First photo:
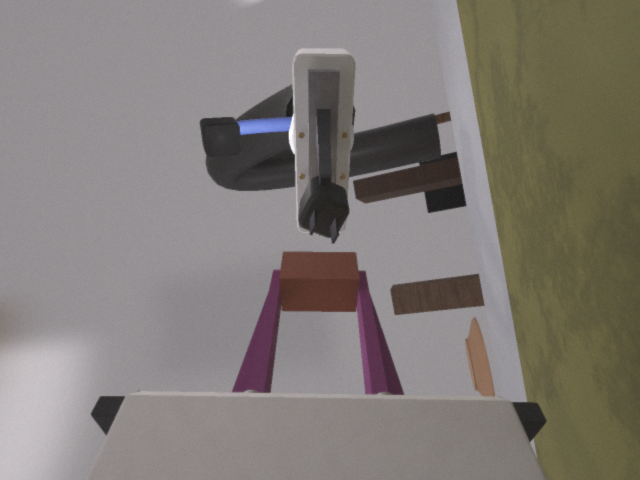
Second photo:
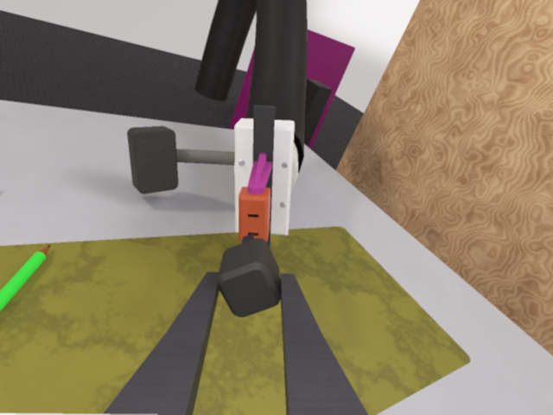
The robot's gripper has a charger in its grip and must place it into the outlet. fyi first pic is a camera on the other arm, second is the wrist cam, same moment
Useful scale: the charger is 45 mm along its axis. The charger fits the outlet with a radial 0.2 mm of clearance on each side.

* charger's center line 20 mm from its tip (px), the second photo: x=251, y=263
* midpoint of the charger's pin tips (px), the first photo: x=324, y=235
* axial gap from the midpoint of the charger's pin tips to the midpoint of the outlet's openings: 27.7 mm
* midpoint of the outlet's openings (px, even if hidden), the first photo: x=326, y=266
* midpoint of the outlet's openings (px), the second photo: x=253, y=225

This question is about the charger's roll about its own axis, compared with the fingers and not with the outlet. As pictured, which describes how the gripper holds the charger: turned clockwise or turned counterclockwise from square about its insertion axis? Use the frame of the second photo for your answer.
It's held turned counterclockwise from square.

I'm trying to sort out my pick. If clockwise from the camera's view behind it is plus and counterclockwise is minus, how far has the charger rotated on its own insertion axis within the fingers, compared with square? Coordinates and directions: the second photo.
-24°
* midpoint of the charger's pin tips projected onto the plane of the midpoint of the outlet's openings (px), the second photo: x=257, y=224
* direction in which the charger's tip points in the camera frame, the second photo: [-0.02, -0.36, 0.93]
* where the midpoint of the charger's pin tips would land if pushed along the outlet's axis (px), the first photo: x=324, y=270

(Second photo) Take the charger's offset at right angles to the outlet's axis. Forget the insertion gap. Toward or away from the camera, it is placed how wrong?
Too much toward the camera
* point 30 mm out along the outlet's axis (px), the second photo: x=247, y=248
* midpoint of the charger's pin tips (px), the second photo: x=253, y=245

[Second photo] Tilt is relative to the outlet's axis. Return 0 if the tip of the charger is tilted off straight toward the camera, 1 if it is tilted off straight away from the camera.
1

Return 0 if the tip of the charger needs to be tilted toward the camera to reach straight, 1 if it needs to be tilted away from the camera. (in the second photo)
0

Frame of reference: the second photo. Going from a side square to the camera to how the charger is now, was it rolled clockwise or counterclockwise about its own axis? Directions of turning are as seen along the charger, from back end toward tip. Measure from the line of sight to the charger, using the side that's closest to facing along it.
counterclockwise

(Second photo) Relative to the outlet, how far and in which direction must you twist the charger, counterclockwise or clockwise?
Twist it 24° clockwise.
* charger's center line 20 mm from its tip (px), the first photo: x=323, y=216
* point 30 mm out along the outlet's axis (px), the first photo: x=325, y=228

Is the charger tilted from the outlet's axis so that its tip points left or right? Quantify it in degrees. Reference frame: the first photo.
1 deg right
